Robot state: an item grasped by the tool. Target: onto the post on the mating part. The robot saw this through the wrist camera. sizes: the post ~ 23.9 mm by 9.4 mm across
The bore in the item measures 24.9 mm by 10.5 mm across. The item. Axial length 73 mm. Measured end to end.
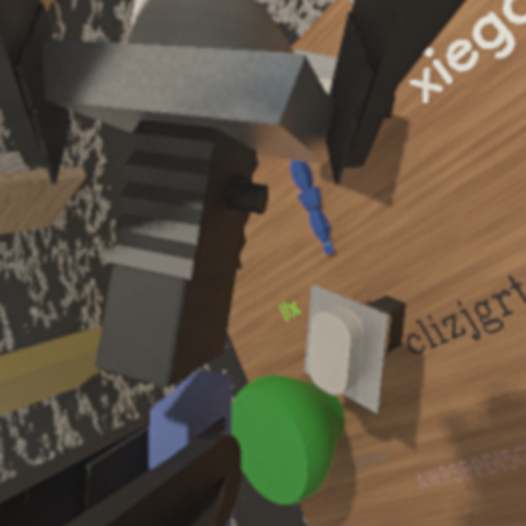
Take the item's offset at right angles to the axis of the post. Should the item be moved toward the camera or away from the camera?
away from the camera

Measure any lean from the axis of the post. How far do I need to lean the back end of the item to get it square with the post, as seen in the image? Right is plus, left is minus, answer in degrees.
-9.4°

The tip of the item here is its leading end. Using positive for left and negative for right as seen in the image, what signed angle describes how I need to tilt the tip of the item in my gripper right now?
-9.4°

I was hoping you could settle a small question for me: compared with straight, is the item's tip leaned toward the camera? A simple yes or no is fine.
Yes

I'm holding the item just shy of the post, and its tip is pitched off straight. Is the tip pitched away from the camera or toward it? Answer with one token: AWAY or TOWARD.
TOWARD

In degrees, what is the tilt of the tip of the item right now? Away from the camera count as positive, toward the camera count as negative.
-4.9°

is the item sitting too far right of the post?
no

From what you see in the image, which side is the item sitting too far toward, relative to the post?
The left

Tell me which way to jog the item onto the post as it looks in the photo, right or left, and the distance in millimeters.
Right, 6.3 millimeters
